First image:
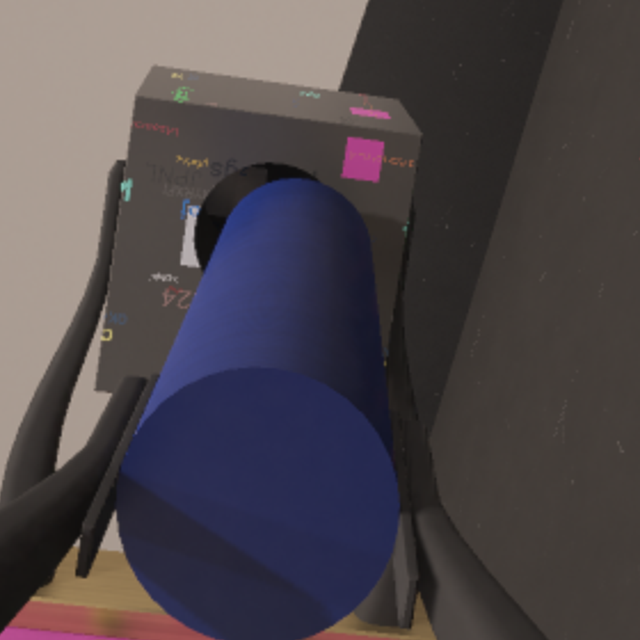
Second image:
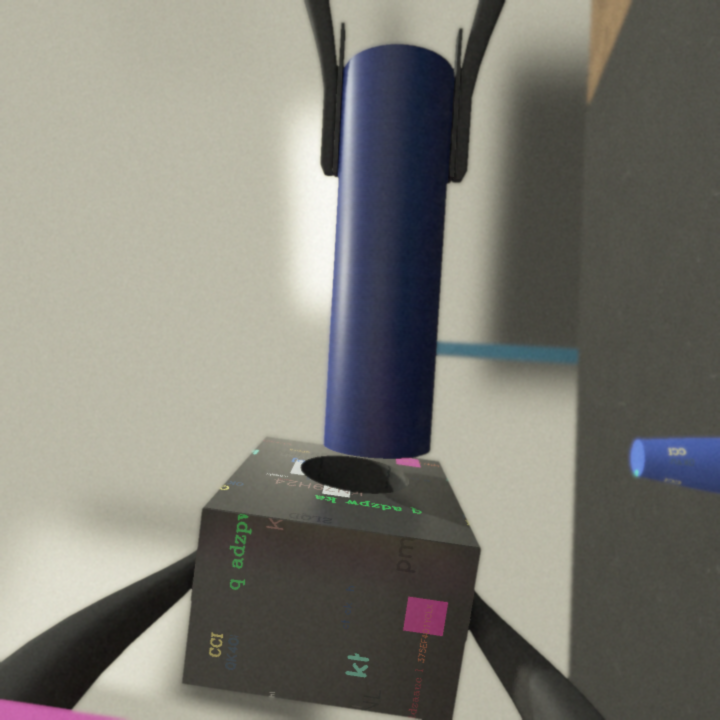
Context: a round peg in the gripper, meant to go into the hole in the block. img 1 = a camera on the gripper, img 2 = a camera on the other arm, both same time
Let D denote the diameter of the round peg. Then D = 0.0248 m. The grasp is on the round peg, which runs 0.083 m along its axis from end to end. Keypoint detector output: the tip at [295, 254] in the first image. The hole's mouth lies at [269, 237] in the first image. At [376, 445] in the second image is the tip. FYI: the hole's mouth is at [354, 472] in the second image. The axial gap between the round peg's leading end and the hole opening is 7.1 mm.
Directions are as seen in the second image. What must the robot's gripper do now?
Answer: Swing the round peg's tail end 5° right and 3° towards the camera, pivoting on its tip. Shift the round peg 4 mm left. Then guide it straight in.
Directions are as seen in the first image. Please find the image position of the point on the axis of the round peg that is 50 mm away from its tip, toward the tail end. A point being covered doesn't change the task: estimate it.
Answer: [278, 367]
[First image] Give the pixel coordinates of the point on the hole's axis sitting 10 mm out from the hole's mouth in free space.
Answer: [270, 256]
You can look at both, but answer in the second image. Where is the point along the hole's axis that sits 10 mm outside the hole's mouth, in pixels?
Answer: [360, 430]
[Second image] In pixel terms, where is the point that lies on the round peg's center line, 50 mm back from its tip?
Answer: [389, 227]
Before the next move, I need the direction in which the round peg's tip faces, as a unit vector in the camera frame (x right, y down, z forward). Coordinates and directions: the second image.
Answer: [-0.06, 1.00, 0.04]
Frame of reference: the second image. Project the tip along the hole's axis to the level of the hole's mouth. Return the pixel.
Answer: [372, 475]
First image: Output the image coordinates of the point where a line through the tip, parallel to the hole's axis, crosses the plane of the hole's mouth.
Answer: [294, 240]
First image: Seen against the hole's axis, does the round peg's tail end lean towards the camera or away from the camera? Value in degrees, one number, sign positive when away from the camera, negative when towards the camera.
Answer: -4
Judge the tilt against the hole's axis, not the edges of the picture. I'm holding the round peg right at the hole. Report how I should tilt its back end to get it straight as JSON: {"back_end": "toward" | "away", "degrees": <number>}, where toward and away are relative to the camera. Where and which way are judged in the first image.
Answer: {"back_end": "away", "degrees": 4}
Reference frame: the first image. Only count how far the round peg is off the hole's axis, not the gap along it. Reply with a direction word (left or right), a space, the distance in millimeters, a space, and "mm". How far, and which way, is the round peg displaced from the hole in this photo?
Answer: right 4 mm
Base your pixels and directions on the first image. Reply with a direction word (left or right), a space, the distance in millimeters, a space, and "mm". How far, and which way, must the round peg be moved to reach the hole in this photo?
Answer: left 4 mm
